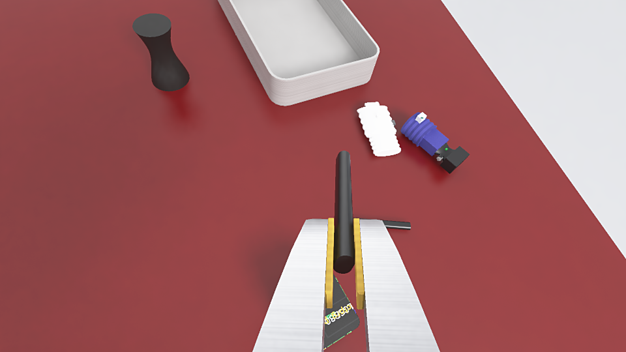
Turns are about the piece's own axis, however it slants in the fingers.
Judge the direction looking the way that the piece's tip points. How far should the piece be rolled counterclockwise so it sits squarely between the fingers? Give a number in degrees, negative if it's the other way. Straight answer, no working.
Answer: 22

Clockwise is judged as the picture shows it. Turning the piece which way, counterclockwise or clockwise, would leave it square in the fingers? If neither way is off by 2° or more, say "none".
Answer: Counterclockwise

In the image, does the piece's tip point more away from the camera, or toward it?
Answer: Away
